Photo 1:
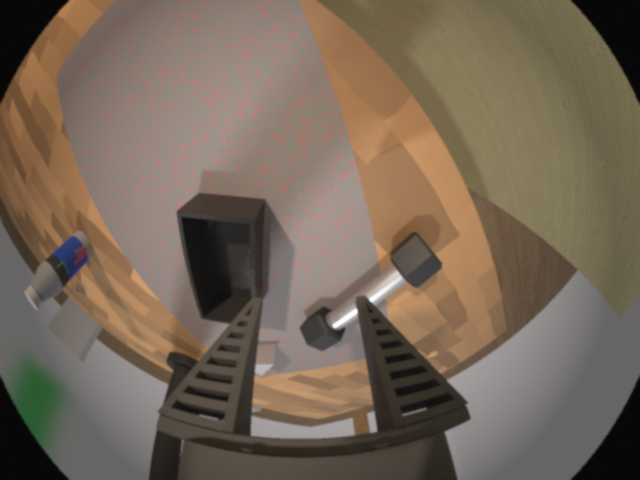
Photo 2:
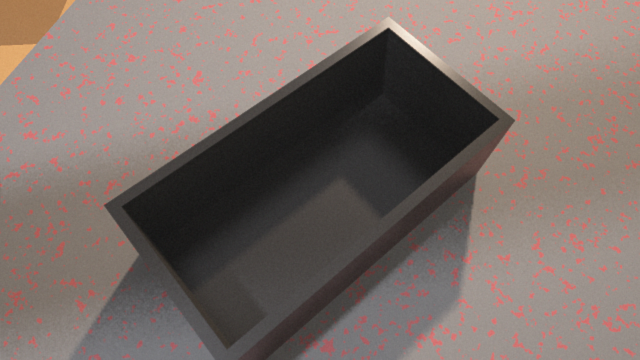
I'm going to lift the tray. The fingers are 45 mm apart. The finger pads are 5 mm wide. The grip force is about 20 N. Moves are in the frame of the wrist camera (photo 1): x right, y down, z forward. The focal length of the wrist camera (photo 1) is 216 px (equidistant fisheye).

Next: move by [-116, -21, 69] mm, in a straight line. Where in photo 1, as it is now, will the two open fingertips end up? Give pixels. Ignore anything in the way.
[166, 249] and [206, 249]

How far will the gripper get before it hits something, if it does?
All the way
